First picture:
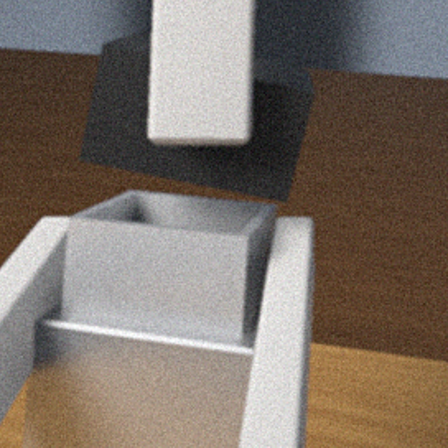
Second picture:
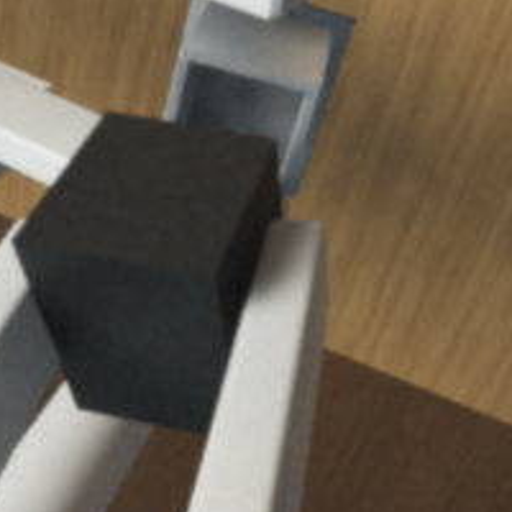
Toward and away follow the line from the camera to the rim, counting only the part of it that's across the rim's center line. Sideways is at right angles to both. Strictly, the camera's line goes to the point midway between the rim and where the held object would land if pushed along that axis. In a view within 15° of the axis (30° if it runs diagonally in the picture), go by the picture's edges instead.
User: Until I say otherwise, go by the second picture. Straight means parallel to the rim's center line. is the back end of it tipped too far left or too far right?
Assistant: left
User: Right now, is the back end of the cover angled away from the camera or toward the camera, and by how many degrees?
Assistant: Away from the camera, 13 degrees
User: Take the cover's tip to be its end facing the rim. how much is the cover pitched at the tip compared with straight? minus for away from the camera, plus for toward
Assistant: +13°
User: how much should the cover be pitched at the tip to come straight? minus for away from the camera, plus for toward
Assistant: -13°
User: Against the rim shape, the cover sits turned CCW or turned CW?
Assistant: CCW
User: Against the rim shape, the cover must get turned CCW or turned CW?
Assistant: CW
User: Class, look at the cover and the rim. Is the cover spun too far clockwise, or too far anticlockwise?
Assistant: anticlockwise
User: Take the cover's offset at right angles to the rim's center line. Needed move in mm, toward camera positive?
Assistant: 3.3 mm
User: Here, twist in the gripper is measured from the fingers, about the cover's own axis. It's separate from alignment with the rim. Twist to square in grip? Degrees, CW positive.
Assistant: -2°
